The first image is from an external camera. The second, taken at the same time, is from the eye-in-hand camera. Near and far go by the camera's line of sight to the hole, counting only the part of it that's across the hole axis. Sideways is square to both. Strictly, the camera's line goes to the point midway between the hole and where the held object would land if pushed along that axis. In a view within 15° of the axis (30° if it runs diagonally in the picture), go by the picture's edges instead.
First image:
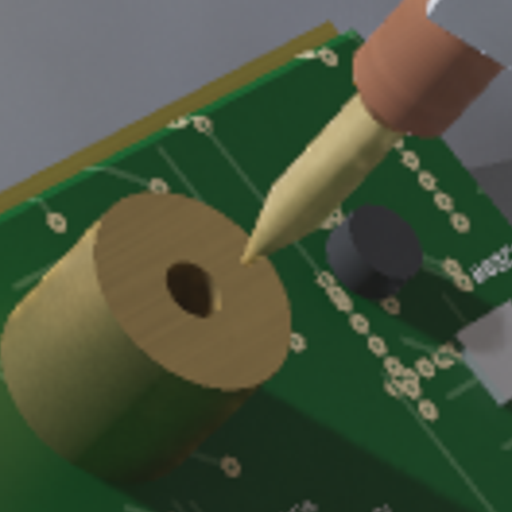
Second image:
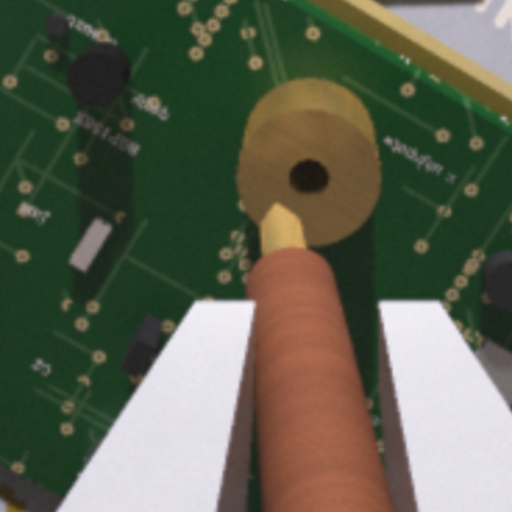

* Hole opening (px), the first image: (193, 289)
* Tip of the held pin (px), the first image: (245, 262)
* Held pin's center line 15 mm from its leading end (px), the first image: (352, 145)
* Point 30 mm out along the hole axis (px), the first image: (399, 82)
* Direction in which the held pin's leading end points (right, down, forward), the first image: [-0.52, 0.59, 0.62]
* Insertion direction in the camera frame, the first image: [-0.51, 0.52, 0.69]
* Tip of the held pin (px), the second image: (276, 205)
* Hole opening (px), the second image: (309, 178)
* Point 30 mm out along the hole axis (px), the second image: (306, 285)
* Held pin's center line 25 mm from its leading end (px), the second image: (293, 304)
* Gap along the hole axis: 9.1 mm
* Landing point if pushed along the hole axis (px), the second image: (279, 178)
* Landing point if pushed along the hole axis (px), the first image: (184, 323)
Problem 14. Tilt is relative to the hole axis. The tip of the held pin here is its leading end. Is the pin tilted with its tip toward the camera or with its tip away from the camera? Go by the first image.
It's tilted 5° with its tip toward the camera.
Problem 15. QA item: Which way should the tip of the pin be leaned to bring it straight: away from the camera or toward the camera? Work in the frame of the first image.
The tip should be leaned 5° away from the camera.
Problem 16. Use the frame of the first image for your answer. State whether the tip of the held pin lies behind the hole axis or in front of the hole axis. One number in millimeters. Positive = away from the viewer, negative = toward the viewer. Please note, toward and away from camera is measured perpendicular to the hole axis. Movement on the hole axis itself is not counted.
-3.6
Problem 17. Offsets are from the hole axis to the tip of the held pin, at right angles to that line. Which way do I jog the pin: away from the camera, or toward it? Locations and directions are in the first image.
away
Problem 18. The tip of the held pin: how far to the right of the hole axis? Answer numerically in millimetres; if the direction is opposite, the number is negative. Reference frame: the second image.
-3.9
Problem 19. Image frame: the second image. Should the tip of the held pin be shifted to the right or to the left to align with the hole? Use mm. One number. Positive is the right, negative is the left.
+3.9
